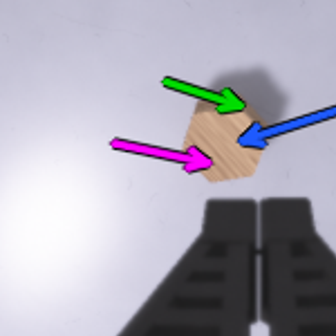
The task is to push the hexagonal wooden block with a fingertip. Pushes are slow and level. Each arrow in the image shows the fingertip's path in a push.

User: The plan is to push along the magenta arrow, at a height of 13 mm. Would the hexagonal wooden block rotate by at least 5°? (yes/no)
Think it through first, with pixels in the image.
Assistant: The push goes from (114, 143) to (207, 162).
In the image, it goes mostly right.
The center of mass is at (224, 138).
The push's line passes below the center of mass.
Pushing right, below the center of mass, turns it counterclockwise.
Answer: yes
